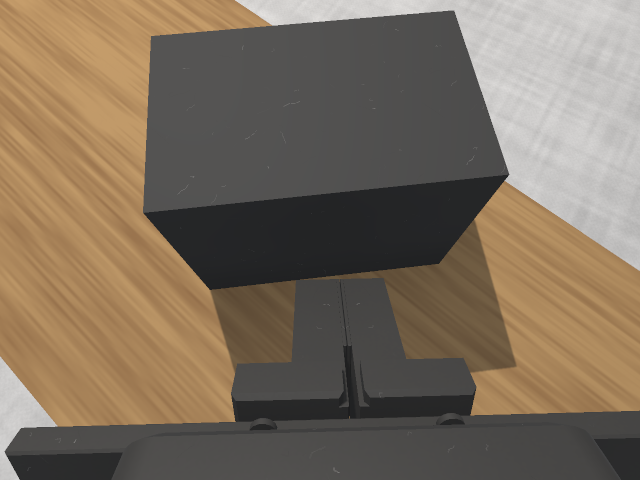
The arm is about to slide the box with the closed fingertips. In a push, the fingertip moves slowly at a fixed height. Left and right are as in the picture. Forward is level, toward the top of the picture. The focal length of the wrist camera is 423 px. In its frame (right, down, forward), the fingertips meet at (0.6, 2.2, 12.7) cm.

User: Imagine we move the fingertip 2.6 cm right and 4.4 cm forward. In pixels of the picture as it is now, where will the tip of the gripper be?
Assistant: (414, 184)

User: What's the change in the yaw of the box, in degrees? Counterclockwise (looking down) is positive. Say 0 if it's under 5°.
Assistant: 22
